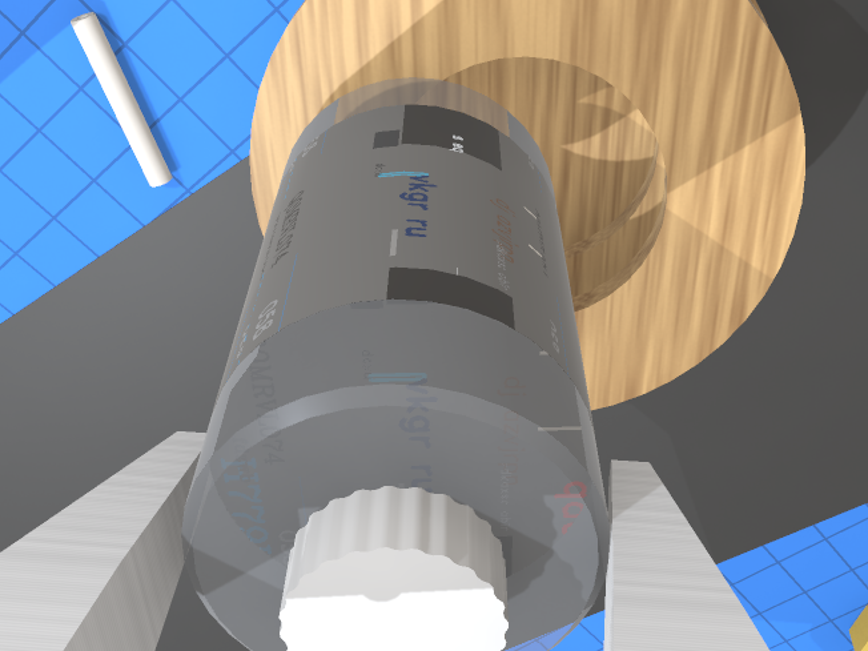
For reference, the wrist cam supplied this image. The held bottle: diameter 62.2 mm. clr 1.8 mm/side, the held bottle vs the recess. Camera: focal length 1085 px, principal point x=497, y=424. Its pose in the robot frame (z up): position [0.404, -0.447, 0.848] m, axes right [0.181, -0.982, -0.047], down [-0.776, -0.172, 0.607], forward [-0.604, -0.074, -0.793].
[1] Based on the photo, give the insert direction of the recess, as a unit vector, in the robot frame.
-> [0.00, 0.00, -1.00]
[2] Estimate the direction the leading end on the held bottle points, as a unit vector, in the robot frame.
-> [-0.01, 0.08, -1.00]
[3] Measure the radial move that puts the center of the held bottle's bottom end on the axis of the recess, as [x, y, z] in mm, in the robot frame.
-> [5.1, -23.5, 0.0]
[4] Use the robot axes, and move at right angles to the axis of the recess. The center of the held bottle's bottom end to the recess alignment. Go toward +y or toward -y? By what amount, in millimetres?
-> 23.5 mm -y
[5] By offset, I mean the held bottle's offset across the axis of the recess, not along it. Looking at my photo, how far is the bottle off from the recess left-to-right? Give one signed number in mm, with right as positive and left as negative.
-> -23.6 mm
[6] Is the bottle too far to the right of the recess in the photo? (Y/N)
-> N
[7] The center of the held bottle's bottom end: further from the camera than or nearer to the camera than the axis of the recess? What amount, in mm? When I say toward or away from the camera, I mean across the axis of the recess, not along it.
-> 4.3 mm further
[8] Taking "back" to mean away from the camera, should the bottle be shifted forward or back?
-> forward
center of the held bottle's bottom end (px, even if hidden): x=418, y=208
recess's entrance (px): x=523, y=199
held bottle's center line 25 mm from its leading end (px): x=415, y=261
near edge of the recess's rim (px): x=548, y=59
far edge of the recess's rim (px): x=502, y=318
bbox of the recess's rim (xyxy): [382, 58, 667, 319]
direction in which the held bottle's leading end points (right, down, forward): [-0.03, -0.61, 0.79]
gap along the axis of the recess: 4.2 mm
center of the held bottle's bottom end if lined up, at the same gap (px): x=523, y=207
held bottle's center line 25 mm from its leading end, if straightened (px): x=406, y=261
